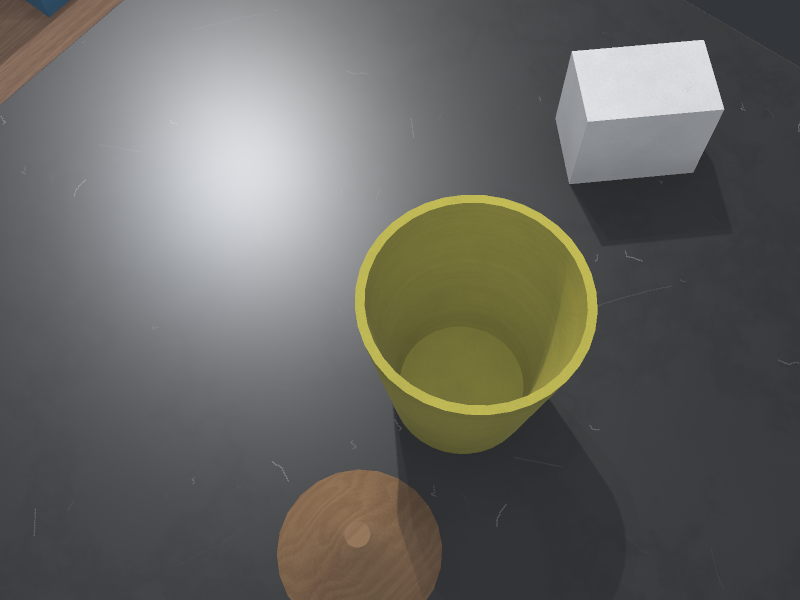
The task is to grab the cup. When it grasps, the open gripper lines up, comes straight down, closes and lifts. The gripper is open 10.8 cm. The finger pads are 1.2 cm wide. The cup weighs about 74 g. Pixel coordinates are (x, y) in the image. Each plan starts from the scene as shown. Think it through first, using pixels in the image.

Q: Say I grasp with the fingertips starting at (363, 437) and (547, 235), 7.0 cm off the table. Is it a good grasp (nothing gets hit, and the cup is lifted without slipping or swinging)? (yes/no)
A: Way in: clear.
The fingers overlap it by 2.0 cm from their tips.
Width at the pads: 8.4 cm
Once gripped, the pads press on it about 10° from head-on.
Weight: about 74 g
Center of mass: (467, 350), 0.4 cm horizontally from the middle of where it's gripped
The pads can hold that.
Answer: yes

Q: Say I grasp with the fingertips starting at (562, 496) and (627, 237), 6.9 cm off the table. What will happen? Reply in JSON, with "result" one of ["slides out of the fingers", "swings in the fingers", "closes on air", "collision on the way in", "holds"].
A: Way in: clear.
The fingers overlap it by 2.2 cm from their tips.
They meet a corner or a slope.
That's too steep for friction to hold.
Answer: {"result": "slides out of the fingers"}

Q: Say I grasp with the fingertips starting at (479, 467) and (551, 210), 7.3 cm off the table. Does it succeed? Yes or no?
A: Way in: clear.
The fingers overlap it by 1.7 cm from their tips.
Width at the pads: 8.1 cm
Once gripped, the pads press on it about 20° from head-on.
Weight: about 74 g
Center of mass: (467, 350), 1.7 cm horizontally from the middle of where it's gripped
The pads can hold that.
Answer: Yes
